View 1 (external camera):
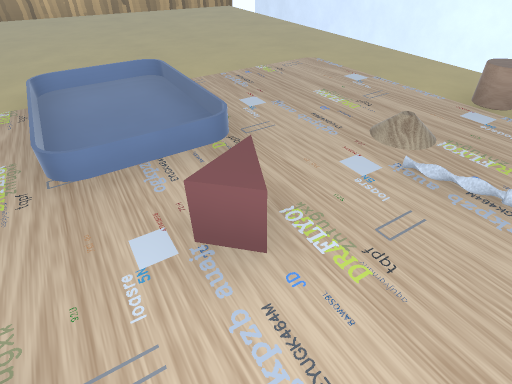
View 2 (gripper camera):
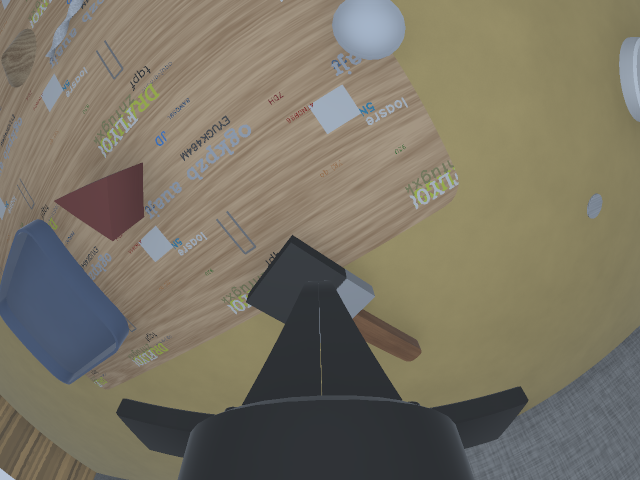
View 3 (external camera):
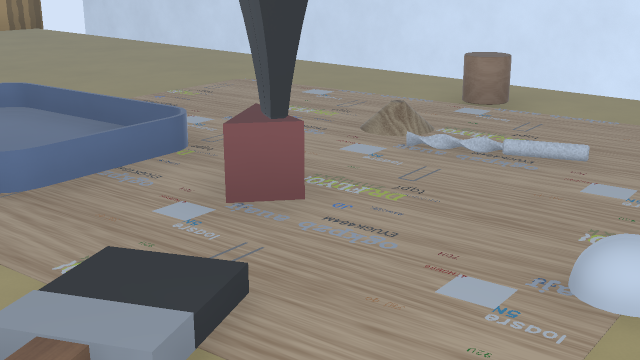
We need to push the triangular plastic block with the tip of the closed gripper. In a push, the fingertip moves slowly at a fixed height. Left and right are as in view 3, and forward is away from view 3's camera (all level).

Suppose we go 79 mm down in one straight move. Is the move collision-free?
No.
